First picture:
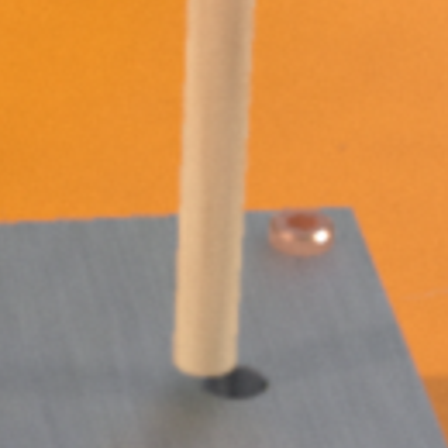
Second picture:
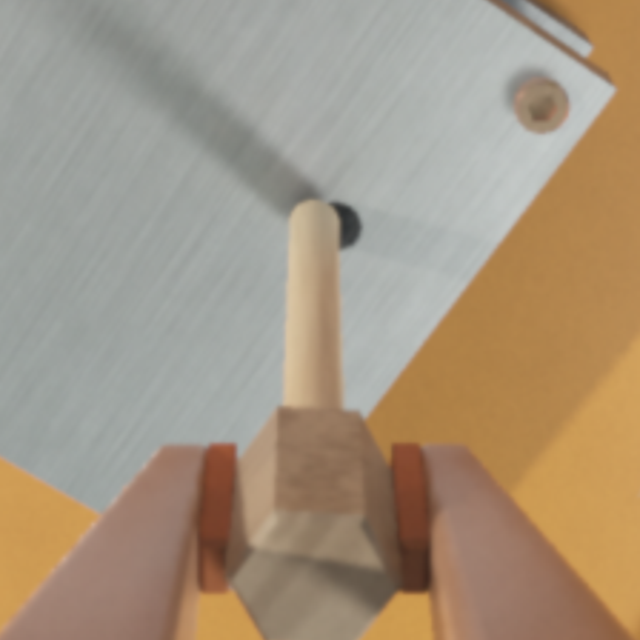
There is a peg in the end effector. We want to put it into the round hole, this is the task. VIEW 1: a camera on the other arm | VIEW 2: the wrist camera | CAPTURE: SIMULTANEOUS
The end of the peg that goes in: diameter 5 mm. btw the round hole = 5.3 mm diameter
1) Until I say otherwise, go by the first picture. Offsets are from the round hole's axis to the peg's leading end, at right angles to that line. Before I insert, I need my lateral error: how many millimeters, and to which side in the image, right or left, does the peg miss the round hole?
2.5 mm, left
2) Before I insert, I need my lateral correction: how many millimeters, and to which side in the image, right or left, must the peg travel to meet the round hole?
2.5 mm, right
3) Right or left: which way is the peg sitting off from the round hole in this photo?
left
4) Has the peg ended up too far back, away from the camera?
No
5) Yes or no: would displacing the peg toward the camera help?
No
